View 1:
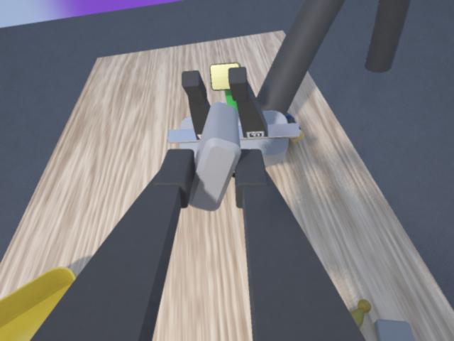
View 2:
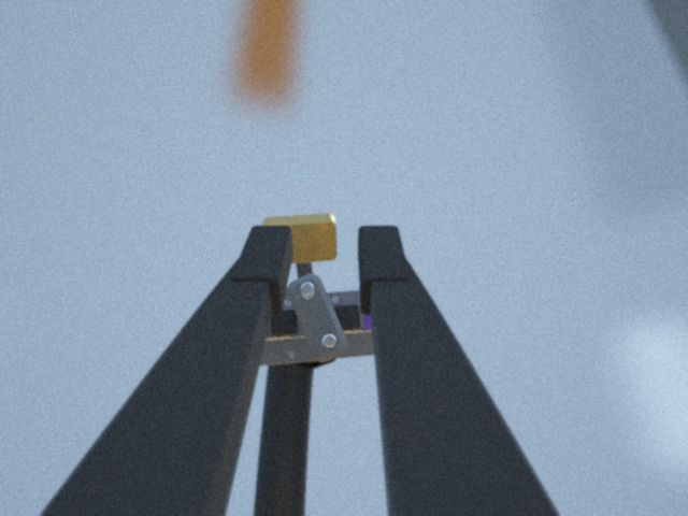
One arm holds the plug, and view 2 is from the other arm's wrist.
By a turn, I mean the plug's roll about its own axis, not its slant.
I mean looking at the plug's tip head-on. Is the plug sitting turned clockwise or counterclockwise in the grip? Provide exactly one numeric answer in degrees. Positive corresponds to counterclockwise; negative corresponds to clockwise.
19
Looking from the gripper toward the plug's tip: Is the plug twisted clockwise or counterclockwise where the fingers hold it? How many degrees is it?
Clockwise, 19 degrees
